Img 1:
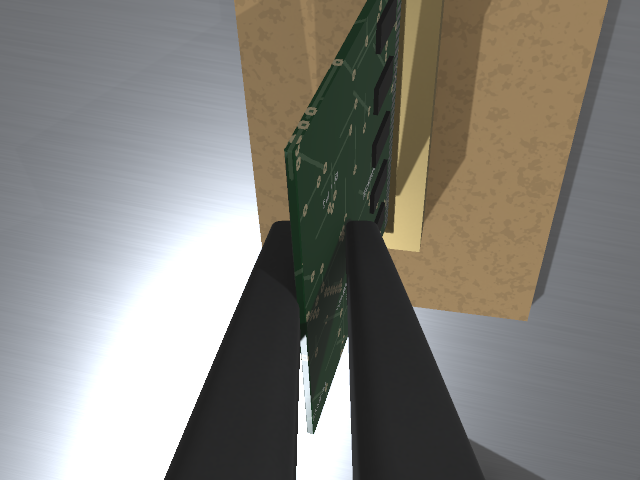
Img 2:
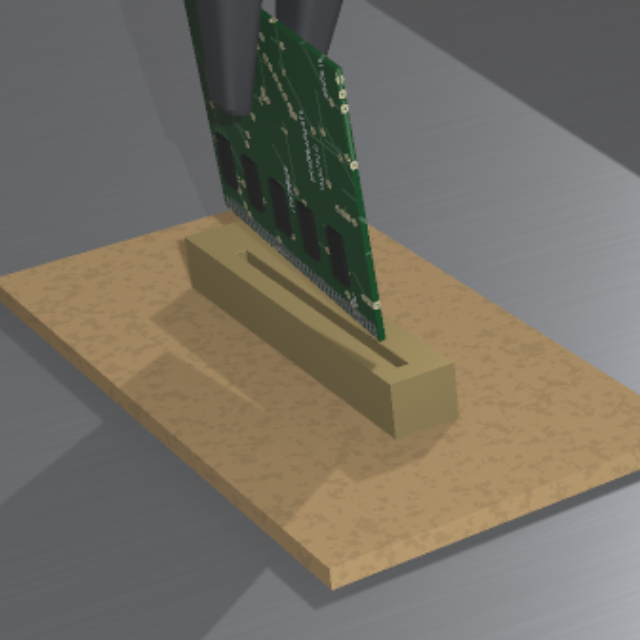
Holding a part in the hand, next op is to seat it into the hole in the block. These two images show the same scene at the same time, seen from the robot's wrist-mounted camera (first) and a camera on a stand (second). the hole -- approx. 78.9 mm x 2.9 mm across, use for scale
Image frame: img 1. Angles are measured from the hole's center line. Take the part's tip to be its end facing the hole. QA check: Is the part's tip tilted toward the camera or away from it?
The tip is tilted 5.9° toward the camera.

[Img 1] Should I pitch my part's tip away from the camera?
Yes.

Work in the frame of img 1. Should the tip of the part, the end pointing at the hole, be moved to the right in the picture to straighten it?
No

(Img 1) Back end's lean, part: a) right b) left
b

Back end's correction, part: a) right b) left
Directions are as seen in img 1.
a

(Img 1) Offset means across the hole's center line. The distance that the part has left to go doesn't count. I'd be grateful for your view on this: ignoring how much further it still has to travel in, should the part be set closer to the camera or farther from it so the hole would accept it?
farther

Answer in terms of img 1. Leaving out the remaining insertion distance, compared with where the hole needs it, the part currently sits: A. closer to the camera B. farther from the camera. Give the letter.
A
